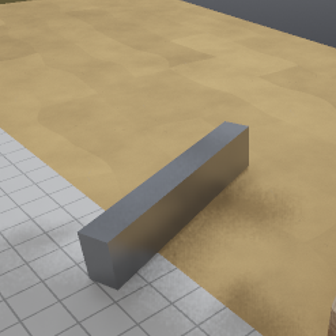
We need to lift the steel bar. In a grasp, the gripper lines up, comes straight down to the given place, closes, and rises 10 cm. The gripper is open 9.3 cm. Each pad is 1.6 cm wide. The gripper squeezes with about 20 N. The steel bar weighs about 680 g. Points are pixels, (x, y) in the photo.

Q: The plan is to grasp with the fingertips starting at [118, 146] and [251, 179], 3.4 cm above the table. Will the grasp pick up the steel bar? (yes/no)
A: no
